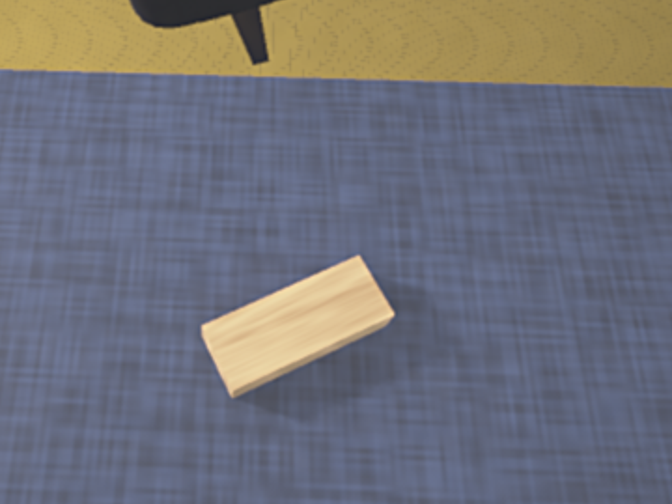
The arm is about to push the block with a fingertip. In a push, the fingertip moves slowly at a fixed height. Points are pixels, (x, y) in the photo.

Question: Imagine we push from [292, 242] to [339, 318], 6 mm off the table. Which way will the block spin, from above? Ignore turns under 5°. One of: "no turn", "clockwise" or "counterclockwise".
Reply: clockwise
